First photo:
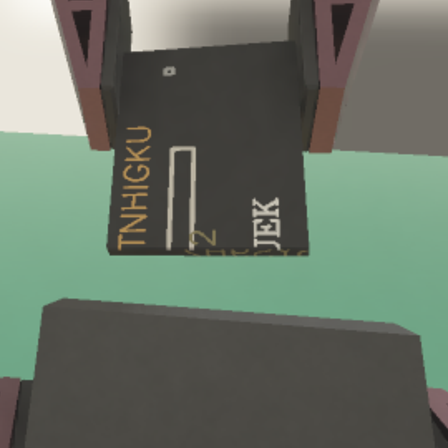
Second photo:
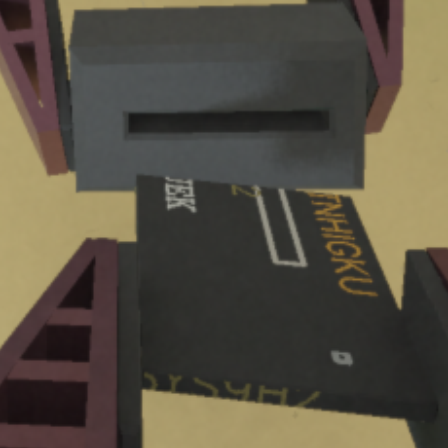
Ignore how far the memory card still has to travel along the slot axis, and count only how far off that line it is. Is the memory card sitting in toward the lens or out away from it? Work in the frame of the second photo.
out
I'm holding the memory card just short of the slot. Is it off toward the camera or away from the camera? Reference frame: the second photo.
It's off away from the camera.
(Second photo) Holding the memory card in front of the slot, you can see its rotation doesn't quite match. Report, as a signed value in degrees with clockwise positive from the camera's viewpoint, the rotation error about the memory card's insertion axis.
+7 degrees
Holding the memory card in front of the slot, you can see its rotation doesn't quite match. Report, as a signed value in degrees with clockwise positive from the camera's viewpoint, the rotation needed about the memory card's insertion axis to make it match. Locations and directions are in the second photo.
-7 degrees
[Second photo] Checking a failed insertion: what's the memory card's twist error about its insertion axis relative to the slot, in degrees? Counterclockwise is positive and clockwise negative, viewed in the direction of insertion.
-7°
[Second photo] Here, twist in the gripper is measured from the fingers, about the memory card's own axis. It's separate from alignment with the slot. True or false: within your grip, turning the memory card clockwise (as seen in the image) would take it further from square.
True
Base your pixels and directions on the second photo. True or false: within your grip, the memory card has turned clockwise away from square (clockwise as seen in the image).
True
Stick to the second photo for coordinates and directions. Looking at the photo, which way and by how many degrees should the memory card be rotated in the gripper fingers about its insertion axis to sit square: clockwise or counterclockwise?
counterclockwise, 5°
